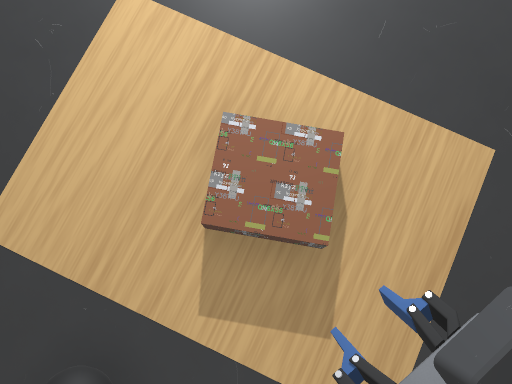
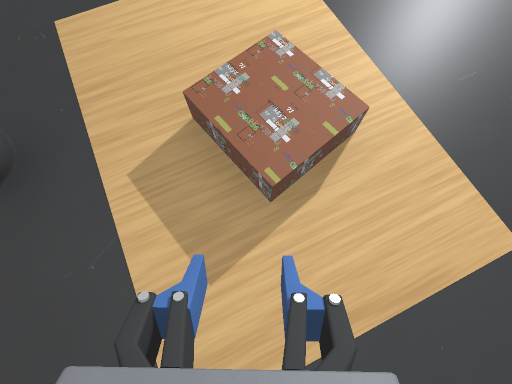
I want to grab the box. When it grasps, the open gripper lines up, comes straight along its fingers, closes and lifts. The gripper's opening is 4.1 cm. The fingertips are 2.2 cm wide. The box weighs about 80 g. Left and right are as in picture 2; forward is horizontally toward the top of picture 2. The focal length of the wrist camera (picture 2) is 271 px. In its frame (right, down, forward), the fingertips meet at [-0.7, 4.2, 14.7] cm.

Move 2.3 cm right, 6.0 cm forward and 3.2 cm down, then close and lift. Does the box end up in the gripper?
No

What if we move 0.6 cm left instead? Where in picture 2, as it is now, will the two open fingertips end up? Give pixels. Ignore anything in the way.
[195, 270] and [271, 270]

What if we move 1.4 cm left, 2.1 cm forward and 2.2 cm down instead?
[192, 239] and [255, 239]

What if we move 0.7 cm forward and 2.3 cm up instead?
[197, 250] and [284, 251]
